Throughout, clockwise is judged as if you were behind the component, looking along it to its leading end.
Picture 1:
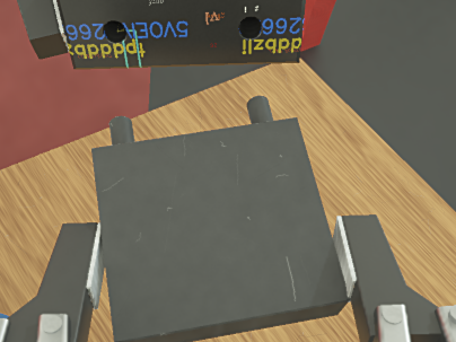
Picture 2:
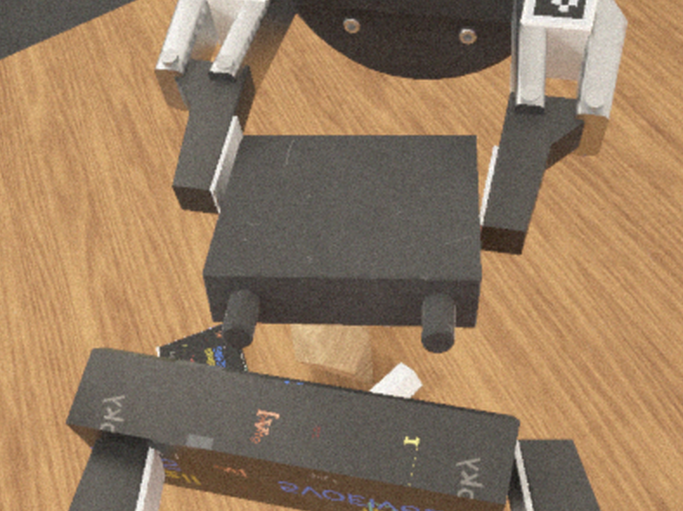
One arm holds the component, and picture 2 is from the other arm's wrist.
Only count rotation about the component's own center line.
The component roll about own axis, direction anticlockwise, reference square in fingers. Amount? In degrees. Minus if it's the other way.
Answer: -2

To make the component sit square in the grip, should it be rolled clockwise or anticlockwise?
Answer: anticlockwise

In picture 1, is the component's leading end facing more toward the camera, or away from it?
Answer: away
